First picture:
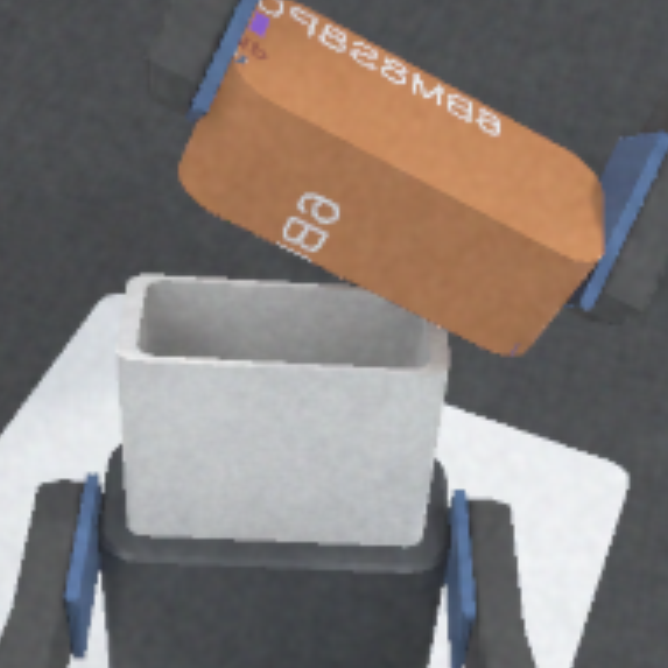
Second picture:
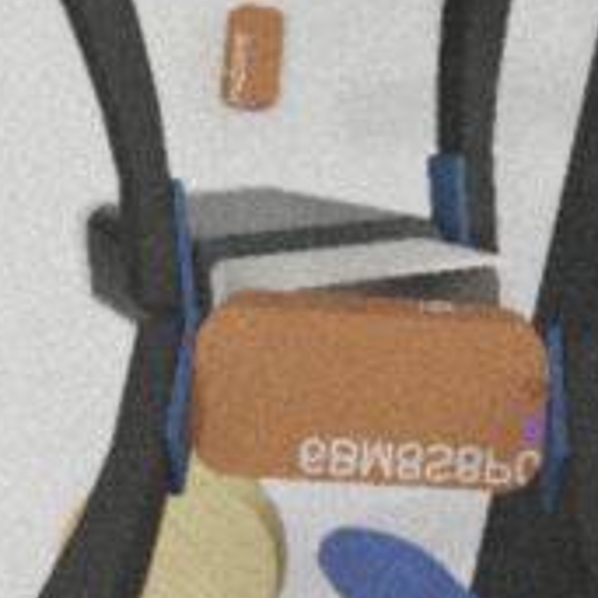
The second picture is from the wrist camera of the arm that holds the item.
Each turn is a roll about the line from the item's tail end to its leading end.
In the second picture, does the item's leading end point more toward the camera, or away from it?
away
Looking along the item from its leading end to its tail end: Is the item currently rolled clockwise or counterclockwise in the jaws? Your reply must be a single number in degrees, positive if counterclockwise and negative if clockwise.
1
